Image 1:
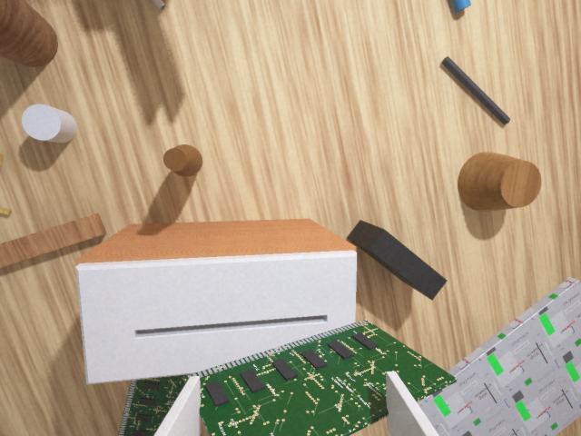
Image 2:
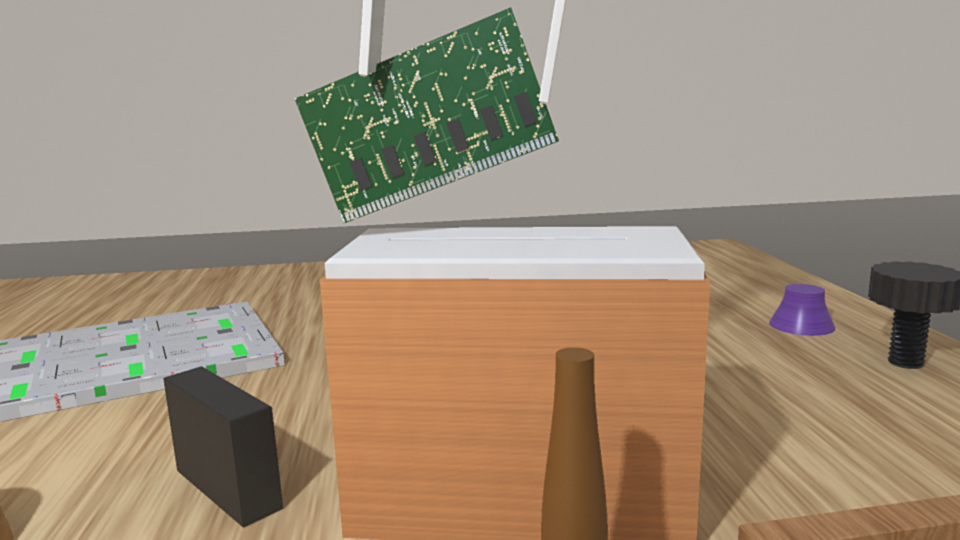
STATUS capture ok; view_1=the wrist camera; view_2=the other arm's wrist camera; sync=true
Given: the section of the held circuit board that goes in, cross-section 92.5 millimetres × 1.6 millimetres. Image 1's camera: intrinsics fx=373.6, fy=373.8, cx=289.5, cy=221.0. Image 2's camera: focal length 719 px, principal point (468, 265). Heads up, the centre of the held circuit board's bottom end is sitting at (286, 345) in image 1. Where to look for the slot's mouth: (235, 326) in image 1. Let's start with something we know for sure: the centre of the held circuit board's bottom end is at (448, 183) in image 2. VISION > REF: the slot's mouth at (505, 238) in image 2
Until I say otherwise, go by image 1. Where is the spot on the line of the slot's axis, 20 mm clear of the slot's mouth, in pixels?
(236, 345)
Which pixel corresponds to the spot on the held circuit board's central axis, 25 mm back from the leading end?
(318, 376)
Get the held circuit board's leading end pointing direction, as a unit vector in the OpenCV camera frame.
[-0.50, -0.22, 0.84]
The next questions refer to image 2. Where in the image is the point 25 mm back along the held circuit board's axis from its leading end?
(426, 123)
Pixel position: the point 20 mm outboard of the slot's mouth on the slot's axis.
(504, 188)
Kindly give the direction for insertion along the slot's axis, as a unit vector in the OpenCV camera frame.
[0.03, 0.97, 0.25]
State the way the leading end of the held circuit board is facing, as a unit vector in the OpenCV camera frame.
[0.35, 0.93, 0.10]
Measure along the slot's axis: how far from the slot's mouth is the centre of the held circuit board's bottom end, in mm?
22 mm
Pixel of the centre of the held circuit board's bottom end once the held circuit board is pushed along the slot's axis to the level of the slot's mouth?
(450, 238)
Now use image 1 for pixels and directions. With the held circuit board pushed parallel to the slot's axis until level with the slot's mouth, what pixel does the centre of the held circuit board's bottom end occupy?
(279, 324)
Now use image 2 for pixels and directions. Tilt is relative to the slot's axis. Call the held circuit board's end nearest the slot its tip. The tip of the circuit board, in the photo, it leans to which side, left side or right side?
right
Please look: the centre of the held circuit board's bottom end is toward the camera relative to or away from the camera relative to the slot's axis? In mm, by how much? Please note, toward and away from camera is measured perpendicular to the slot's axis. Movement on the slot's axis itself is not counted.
4 mm away
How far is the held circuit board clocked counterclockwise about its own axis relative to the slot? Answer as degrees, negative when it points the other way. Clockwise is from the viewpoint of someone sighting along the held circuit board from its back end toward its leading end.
1
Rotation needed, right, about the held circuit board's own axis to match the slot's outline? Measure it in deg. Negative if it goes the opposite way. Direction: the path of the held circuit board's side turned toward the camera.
-1
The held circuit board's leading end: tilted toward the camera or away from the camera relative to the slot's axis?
Toward
